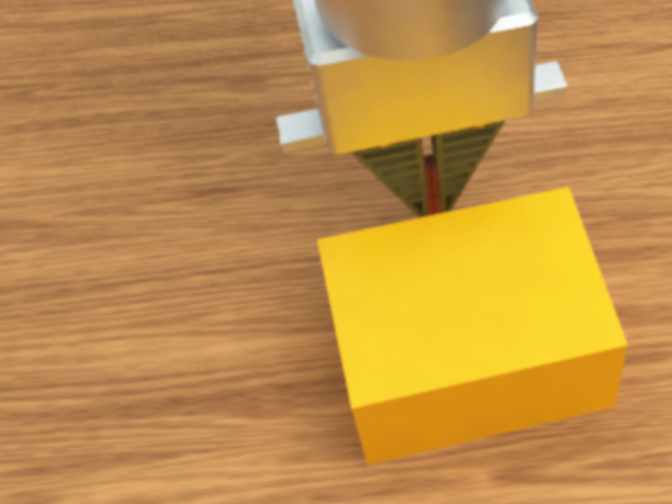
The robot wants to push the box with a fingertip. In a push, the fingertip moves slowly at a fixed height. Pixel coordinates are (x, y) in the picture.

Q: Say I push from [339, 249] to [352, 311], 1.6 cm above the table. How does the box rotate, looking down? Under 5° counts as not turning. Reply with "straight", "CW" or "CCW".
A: CCW
